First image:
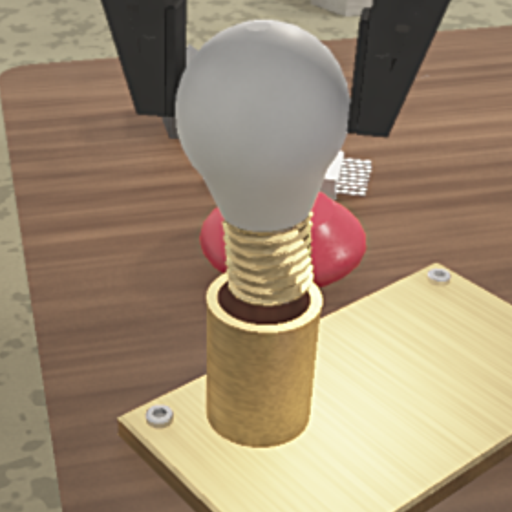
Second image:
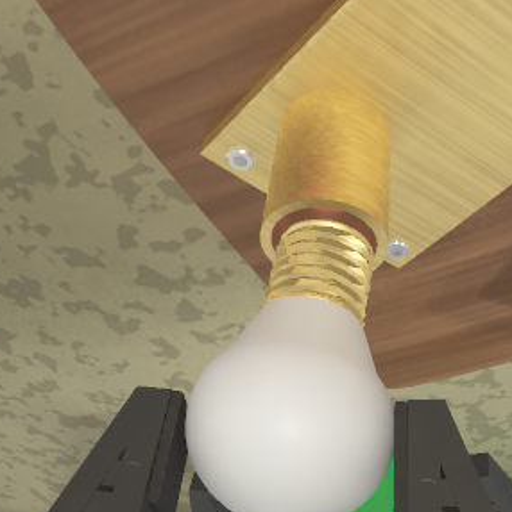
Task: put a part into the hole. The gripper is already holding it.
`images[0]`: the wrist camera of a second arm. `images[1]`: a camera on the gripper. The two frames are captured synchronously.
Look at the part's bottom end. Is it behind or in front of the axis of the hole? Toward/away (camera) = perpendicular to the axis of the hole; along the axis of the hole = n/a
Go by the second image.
In front

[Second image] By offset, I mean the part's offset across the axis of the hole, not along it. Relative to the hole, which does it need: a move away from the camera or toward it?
away

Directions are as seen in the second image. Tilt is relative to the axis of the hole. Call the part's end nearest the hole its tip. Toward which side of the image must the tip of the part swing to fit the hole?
Left

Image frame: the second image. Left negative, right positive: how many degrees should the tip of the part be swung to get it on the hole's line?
-4.6°

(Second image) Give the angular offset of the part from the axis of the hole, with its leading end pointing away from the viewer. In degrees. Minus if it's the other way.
-1.2

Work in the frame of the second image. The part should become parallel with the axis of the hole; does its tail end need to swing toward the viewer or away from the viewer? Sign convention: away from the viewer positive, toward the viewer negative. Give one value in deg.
-1.2

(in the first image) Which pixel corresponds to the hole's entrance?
[264, 297]

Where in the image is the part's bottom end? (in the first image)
[269, 283]

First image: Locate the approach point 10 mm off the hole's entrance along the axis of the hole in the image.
[266, 245]

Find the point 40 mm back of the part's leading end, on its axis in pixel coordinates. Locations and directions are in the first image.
[259, 40]

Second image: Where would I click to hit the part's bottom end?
[326, 248]

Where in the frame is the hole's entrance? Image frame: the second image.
[323, 243]

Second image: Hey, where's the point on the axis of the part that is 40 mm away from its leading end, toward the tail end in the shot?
[275, 505]

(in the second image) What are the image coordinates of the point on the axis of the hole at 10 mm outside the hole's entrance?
[318, 296]

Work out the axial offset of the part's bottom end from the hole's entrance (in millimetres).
2.1 mm

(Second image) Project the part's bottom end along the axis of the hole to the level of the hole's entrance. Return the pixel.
[327, 238]

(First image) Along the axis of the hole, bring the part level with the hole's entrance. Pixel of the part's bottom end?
[269, 293]

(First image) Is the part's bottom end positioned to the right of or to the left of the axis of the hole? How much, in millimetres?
Right, 0.8 mm

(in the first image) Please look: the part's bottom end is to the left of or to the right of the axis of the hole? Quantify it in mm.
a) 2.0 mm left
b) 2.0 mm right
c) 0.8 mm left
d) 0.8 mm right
d
